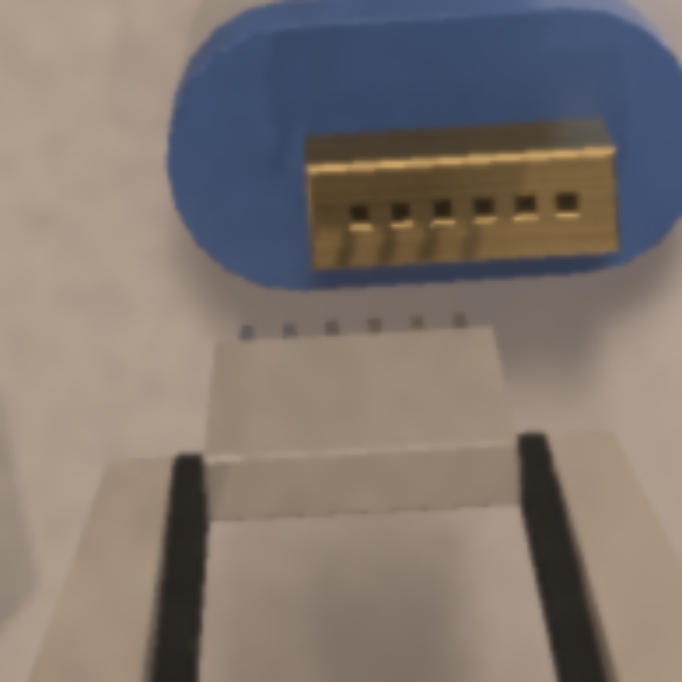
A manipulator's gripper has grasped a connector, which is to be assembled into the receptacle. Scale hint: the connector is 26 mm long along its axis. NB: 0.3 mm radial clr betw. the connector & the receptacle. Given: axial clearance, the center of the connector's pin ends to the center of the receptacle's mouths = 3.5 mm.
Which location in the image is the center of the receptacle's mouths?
[463, 210]

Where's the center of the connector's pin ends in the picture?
[353, 326]

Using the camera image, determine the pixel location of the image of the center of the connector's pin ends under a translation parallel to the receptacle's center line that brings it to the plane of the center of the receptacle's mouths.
[351, 307]

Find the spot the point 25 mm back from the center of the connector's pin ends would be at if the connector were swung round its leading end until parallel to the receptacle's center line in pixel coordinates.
[364, 490]

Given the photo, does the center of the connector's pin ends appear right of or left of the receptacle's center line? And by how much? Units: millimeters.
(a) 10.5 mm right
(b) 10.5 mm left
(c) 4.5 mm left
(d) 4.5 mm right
b

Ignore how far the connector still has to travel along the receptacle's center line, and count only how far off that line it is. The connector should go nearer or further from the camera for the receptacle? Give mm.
Nearer, 6.7 mm.

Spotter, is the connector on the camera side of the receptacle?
No

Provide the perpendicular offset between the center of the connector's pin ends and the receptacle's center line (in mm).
12.5 mm
